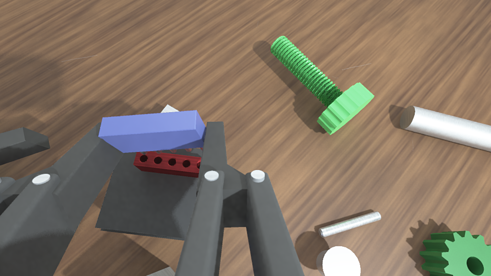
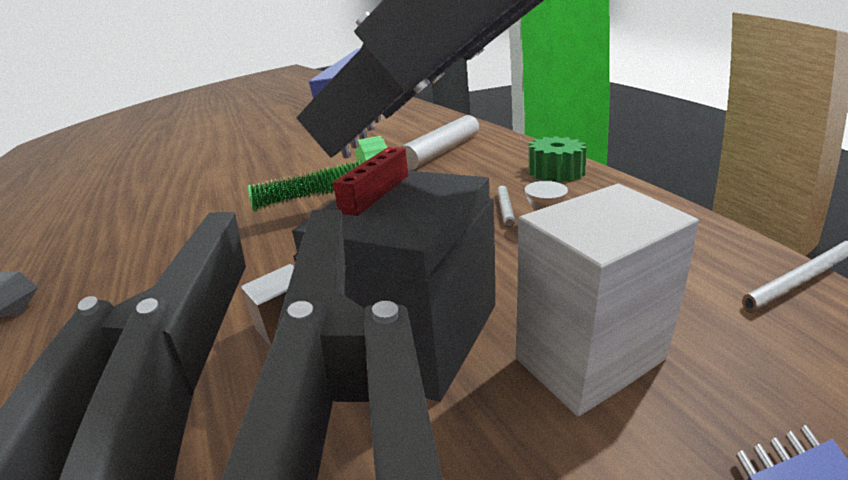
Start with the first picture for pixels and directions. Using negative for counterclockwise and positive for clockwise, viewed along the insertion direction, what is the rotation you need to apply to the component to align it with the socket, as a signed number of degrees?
+8°

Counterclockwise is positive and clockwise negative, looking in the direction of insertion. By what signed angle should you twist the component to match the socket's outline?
-8°

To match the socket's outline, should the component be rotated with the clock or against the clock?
with

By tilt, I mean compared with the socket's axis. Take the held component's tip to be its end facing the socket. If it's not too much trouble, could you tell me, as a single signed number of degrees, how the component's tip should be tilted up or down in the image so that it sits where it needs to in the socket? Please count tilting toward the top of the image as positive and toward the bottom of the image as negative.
+2°

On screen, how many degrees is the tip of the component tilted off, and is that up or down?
2°, down

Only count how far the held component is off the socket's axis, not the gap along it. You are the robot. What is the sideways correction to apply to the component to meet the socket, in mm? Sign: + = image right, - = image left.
-3 mm

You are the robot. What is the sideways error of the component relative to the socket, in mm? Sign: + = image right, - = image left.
+3 mm

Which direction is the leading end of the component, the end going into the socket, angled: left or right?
right

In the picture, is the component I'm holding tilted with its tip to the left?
No

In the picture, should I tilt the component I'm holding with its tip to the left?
Yes

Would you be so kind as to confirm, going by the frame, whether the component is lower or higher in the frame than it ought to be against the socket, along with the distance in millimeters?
Higher, 3 mm
